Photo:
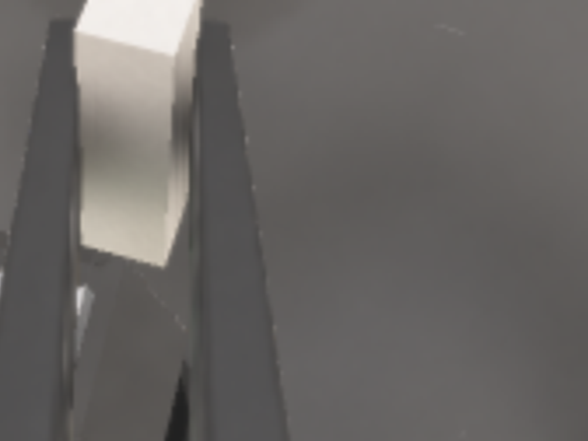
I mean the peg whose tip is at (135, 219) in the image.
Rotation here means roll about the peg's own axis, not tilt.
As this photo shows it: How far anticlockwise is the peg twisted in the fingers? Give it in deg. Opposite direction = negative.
-16
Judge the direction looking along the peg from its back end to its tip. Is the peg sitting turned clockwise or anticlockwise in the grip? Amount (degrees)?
clockwise, 16°
